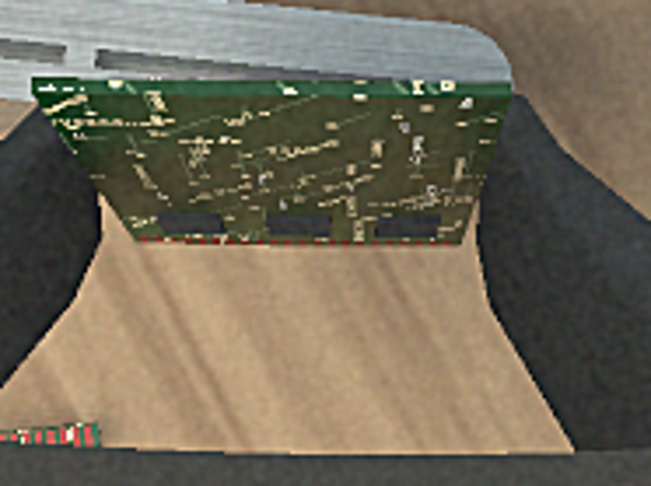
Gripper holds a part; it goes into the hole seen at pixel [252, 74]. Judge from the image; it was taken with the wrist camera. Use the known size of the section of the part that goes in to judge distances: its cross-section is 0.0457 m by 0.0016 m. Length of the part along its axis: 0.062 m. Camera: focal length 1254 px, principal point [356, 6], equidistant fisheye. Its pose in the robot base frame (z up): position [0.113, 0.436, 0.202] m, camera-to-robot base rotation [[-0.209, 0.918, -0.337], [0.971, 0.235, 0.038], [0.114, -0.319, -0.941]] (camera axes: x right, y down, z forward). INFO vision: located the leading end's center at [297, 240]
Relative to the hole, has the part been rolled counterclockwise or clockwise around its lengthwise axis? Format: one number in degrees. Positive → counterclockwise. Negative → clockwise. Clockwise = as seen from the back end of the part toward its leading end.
3

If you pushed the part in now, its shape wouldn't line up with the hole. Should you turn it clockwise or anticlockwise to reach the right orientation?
Turn it clockwise.

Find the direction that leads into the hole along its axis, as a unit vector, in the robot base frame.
[0.00, 0.00, -1.00]

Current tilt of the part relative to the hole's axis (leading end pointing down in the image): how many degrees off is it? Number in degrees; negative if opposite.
5

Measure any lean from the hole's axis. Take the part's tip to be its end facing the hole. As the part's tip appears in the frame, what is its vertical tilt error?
Tip tilted down

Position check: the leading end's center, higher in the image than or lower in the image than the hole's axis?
lower

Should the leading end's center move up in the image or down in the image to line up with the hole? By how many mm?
up, 25 mm

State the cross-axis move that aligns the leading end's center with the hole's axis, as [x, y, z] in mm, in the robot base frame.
[-23.5, -11.8, 0.0]

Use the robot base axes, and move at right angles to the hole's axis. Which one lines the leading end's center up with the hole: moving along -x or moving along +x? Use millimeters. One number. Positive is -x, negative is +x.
23

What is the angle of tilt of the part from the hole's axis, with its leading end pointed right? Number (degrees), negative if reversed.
6

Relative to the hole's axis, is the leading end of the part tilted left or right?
right

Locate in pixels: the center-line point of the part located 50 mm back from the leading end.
[275, 128]

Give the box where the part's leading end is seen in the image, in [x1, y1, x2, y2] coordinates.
[138, 231, 457, 247]

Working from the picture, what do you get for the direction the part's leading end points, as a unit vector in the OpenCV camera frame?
[0.00, 0.41, 0.91]

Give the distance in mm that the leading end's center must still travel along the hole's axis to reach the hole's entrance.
5 mm

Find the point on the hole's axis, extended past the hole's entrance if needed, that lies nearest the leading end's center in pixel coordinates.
[253, 65]

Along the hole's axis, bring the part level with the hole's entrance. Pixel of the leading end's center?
[295, 245]

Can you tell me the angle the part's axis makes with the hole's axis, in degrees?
8°
